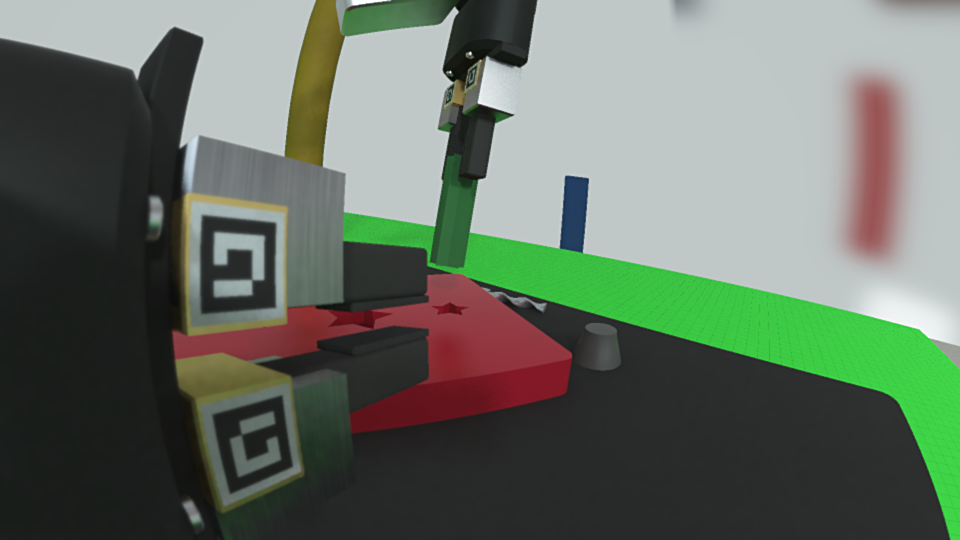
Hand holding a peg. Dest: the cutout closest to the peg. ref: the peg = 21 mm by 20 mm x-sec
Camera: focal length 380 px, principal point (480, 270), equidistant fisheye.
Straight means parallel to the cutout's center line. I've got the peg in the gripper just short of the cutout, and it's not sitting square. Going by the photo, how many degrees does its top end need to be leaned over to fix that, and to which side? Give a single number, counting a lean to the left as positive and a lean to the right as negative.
7°
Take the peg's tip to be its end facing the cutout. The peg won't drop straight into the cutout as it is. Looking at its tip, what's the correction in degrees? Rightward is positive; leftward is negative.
+7°
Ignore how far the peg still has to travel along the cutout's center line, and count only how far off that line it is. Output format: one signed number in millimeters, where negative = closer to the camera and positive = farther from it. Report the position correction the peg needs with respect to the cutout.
-6.1
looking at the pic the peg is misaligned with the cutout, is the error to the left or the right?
to the left
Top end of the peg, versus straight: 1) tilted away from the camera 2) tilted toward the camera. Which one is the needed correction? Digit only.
2
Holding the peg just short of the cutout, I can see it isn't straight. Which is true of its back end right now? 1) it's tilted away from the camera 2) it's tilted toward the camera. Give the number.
1
